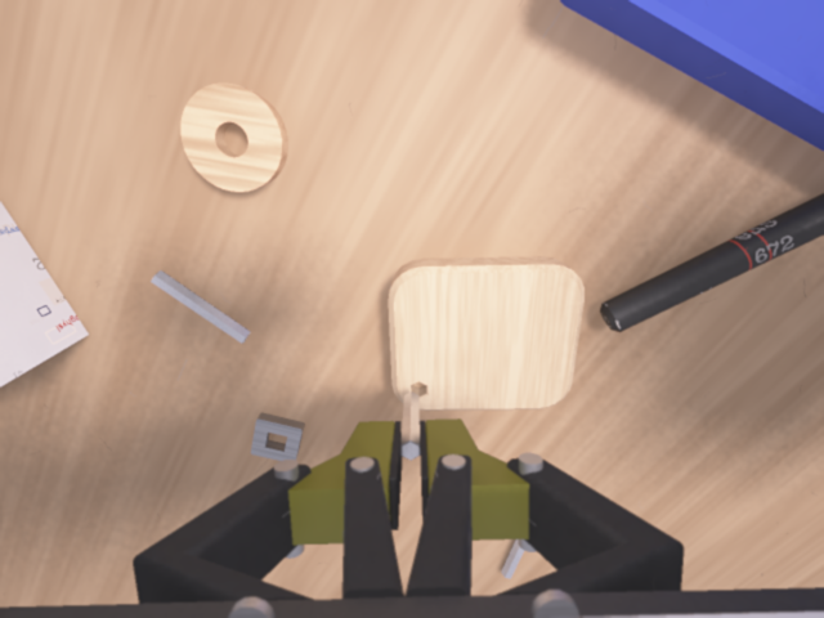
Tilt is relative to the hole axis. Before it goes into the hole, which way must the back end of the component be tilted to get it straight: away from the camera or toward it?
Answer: The back end must be tilted 13.4° away from the camera.
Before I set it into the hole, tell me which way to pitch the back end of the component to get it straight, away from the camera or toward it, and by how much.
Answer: Away from the camera by 13.4°
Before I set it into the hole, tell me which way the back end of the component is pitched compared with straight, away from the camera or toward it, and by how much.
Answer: Toward the camera by 13.4°
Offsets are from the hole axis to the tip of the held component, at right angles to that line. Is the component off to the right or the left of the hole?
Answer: It's off to the left.
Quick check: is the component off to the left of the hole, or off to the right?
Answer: It's off to the left.
